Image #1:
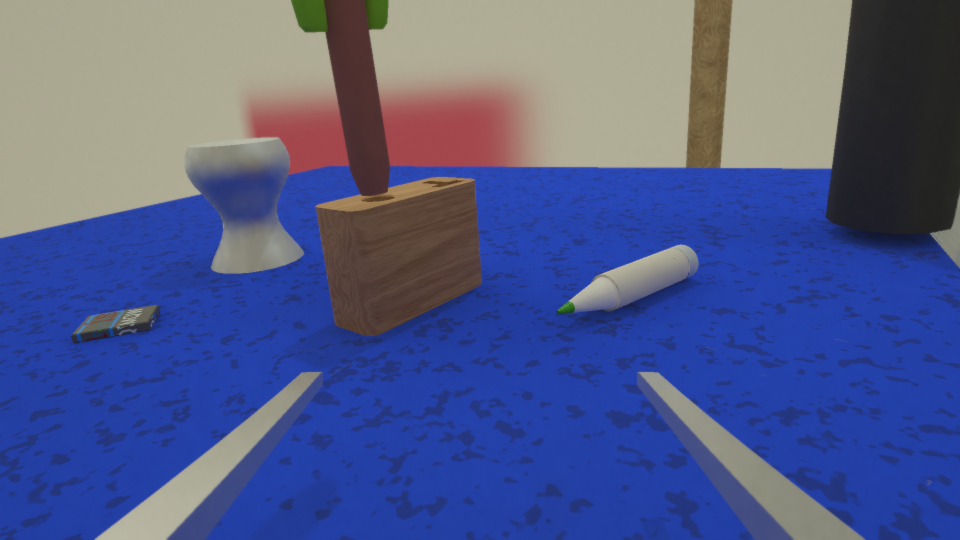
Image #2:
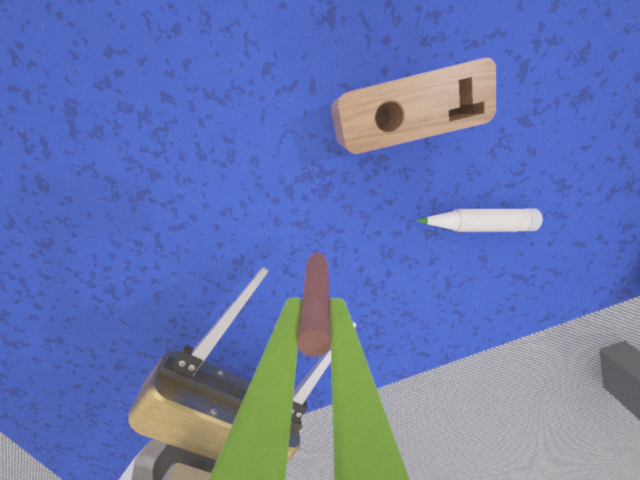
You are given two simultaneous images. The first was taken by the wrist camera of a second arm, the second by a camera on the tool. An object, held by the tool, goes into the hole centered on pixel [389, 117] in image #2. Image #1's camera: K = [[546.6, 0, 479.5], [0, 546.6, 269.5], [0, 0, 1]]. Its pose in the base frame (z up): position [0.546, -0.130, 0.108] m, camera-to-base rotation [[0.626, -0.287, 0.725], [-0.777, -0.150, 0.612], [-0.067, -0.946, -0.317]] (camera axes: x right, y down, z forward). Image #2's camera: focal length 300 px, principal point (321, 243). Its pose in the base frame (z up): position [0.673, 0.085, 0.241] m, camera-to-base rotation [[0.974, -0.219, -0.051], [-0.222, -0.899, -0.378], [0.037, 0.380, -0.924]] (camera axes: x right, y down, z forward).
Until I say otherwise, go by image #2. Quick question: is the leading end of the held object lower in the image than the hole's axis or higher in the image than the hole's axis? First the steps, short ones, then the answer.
Leading end at (317, 258), hole at (389, 117)
Gap along the axis ≈ 17.6 mm
Pushed straight in, it lands at (316, 247)
Its miss has a component of 129.2 px down in the image
Scale that way ≈ 1.64 px/mm
Offset = 129.2 / 1.64 = 78.8 mm
=> lower
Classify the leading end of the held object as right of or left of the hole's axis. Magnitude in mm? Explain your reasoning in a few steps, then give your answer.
Leading end at (317, 258), hole at (389, 117)
Gap along the axis ≈ 17.6 mm
Pushed straight in, it lands at (316, 247)
Its miss has a component of 67.6 px left
Scale that way ≈ 1.64 px/mm
Offset = 67.6 / 1.64 = 41.2 mm
=> left, 41.2 mm
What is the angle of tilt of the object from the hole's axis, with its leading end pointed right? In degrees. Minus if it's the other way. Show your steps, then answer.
Leading end at (317, 258)
50 mm back along its center line: (315, 306)
If it were straight, that would be at (320, 306)
The difference has a component of 4.7 px left
At about 2.24 px/mm, that's 4.7 / 2.24 = 2.1 mm
Its rear end leans asin(2.1 / 50) = 2° that way, so its leading end points right
=> 2
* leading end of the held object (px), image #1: (374, 192)
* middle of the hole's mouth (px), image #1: (378, 198)
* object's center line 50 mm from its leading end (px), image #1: (346, 24)
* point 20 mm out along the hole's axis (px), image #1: (373, 156)
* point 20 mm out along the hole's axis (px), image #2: (399, 116)
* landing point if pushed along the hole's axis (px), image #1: (381, 245)
